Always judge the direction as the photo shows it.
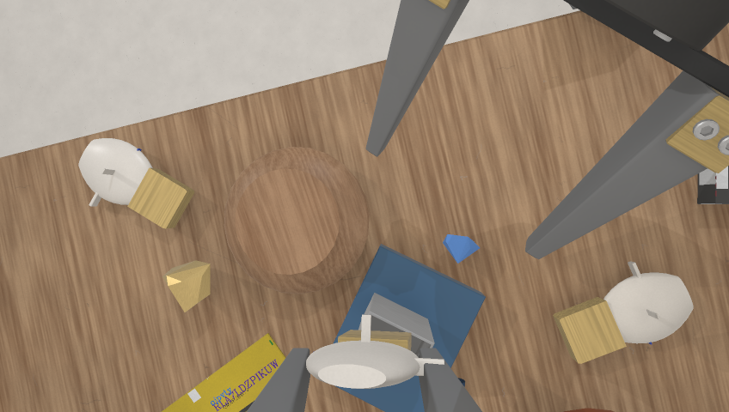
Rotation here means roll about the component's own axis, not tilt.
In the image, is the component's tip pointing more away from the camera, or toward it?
away
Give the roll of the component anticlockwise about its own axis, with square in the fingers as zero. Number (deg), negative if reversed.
-1.6
